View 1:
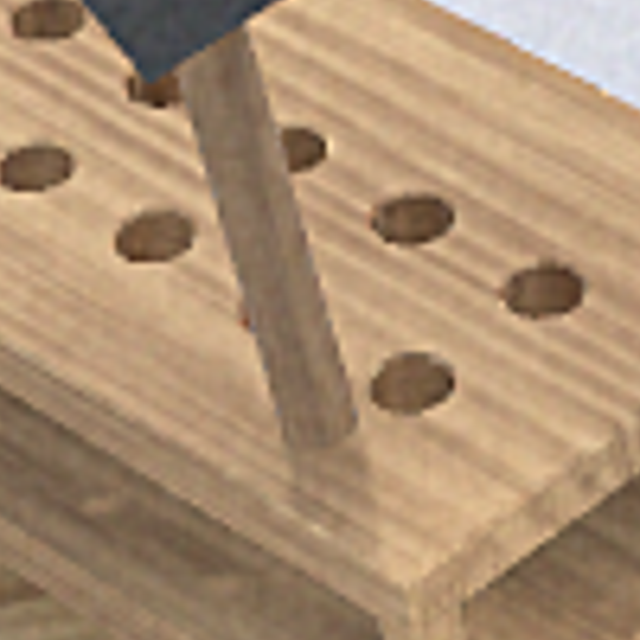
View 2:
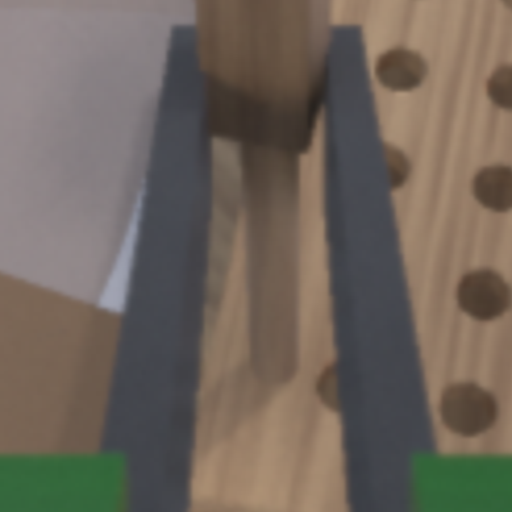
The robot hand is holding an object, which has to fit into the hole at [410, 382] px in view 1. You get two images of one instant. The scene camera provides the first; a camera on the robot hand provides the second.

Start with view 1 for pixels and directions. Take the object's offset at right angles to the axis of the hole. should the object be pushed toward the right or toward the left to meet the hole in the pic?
toward the right
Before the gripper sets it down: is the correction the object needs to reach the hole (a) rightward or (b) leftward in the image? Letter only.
a
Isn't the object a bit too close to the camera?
Yes
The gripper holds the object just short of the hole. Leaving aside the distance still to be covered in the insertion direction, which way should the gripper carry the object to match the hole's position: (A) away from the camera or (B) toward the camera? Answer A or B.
A
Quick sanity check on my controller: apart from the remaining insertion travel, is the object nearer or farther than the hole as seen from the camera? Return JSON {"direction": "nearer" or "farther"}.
{"direction": "nearer"}
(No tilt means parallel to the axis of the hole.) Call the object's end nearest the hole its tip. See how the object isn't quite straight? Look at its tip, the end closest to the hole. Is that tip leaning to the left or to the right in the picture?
Right
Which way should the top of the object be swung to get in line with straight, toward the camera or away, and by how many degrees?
Toward the camera, 5°
